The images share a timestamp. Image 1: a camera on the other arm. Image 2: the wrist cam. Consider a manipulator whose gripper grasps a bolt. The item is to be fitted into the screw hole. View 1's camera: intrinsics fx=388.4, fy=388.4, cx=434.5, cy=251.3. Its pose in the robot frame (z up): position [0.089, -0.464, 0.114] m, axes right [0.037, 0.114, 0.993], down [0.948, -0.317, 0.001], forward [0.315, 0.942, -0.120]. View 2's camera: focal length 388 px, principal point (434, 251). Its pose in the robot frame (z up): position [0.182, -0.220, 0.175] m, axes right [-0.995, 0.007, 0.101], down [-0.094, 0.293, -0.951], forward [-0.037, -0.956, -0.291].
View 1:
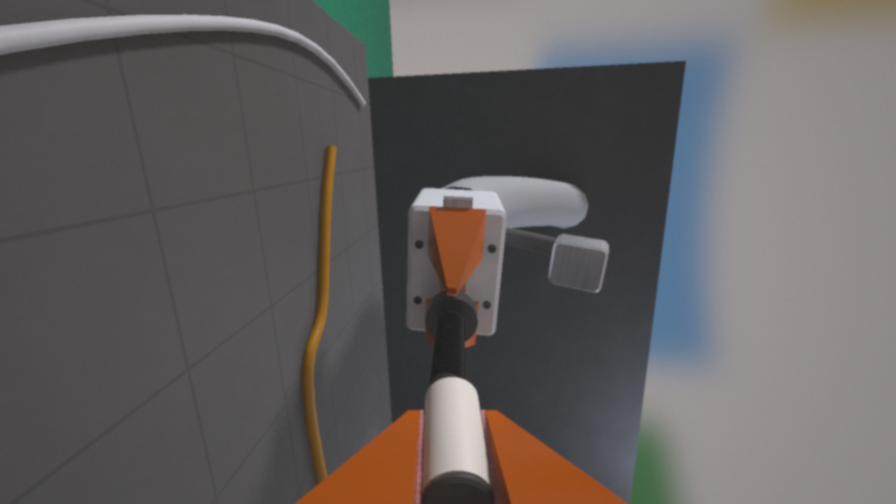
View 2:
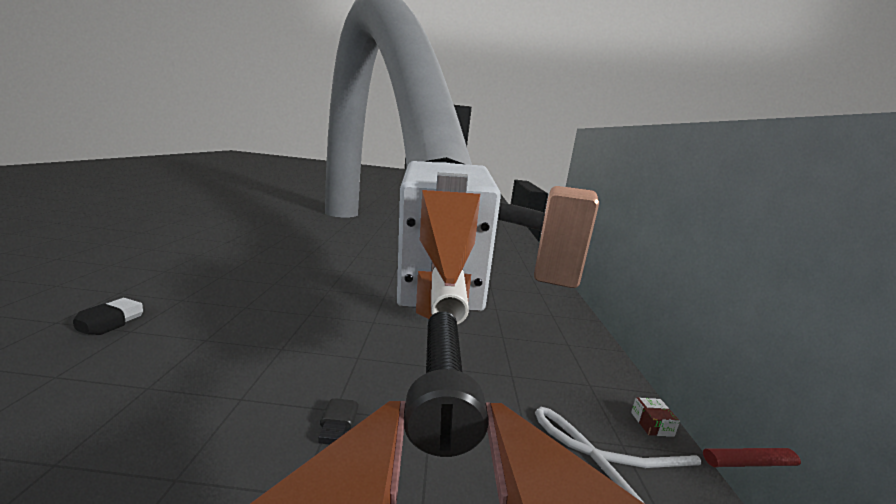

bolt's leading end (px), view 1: (446, 389)
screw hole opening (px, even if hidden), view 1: (451, 398)
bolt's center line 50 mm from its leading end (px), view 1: (451, 316)
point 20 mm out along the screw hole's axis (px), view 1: (449, 359)
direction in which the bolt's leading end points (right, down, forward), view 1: [-0.07, 0.31, -0.95]
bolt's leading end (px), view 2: (442, 323)
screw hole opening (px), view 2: (450, 310)
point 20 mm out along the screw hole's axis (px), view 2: (451, 339)
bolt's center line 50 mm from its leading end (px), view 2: (445, 415)
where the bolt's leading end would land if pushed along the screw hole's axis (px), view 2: (442, 312)
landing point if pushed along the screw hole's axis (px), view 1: (447, 407)
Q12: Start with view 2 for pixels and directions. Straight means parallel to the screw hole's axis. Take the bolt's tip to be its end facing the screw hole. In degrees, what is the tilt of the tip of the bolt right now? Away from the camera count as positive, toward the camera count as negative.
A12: +4°
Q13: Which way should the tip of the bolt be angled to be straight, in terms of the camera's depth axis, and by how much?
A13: Toward the camera, 4°
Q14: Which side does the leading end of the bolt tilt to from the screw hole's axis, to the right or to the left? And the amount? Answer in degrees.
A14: 0 degrees
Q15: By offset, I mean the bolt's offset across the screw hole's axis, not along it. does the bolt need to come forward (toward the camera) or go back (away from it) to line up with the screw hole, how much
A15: forward, 0.7 mm
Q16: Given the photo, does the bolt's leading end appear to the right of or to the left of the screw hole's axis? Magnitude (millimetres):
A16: left, 3.3 mm
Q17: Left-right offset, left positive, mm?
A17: 3.3 mm
